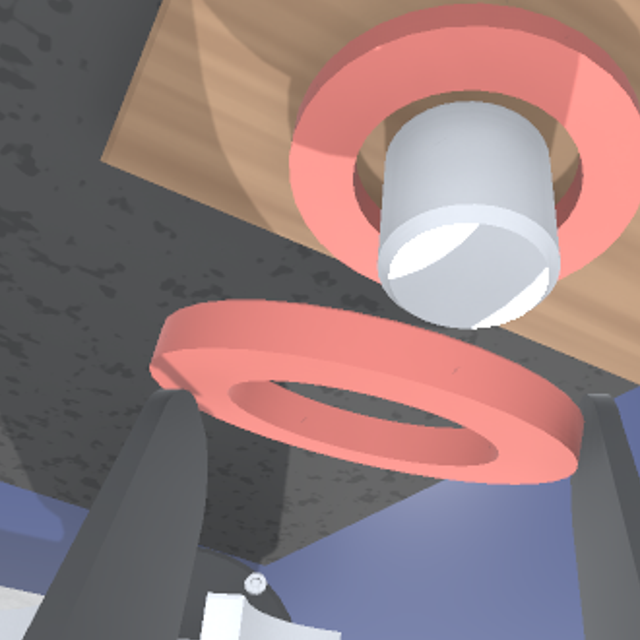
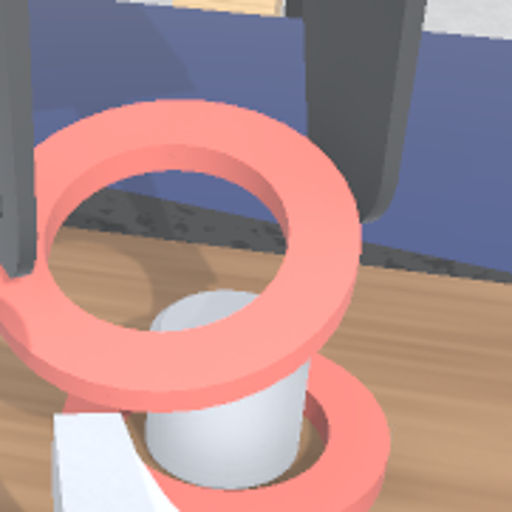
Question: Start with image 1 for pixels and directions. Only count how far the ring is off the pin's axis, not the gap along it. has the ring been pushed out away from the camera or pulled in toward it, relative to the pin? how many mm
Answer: pushed out away from the camera, 2.7 mm

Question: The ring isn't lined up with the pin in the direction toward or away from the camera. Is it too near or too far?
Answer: Too far

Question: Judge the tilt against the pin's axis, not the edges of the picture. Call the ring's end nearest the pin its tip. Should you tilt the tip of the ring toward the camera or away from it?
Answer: away

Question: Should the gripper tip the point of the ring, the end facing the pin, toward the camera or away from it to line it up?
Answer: Away from it

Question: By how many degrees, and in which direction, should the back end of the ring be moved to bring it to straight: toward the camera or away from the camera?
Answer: 18°, toward the camera

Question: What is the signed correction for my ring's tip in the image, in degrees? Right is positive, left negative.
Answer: -10°

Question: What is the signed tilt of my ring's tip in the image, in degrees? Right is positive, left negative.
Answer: 10°

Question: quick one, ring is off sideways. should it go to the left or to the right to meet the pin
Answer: to the right

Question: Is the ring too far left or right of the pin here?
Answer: left
